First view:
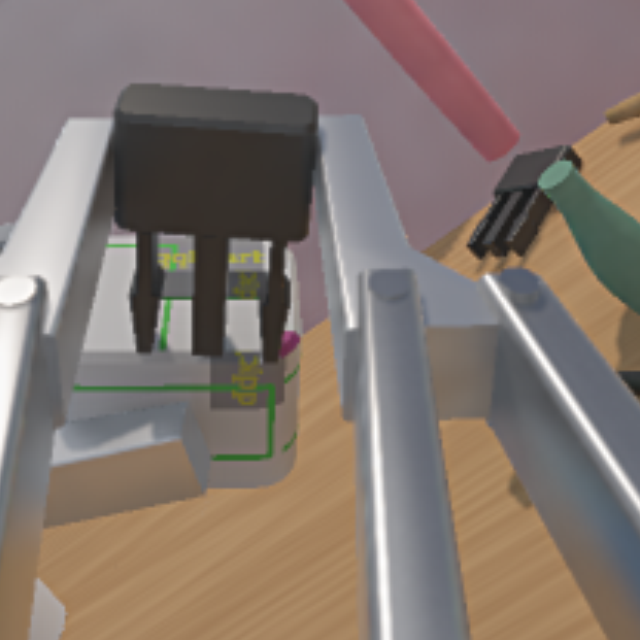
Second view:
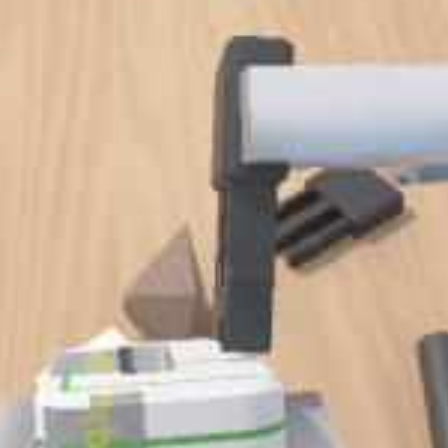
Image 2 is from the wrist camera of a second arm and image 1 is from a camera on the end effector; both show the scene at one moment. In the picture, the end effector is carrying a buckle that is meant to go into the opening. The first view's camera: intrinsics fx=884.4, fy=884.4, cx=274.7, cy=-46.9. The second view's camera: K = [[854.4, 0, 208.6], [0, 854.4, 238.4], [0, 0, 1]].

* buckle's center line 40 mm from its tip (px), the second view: [249, 108]
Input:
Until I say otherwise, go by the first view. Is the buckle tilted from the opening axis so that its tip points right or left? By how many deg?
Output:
left, 1 deg
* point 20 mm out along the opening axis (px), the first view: [205, 194]
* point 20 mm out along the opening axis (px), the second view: [139, 237]
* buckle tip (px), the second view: [239, 344]
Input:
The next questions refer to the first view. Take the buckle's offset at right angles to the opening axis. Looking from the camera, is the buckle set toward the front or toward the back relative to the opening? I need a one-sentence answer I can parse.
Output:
It is set toward the front.
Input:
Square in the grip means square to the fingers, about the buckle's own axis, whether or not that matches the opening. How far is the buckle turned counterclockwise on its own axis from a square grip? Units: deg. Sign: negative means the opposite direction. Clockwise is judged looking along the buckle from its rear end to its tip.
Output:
-4
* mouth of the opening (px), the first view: [205, 285]
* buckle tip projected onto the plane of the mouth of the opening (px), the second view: [239, 349]
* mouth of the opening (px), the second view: [145, 357]
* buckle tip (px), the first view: [209, 340]
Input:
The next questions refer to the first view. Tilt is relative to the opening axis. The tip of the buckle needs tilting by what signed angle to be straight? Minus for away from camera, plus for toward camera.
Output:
+6°
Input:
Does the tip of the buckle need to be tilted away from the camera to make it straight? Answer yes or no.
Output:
no
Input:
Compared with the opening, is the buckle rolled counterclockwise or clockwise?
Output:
clockwise
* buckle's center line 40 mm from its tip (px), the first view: [215, 150]
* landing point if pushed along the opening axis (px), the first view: [209, 345]
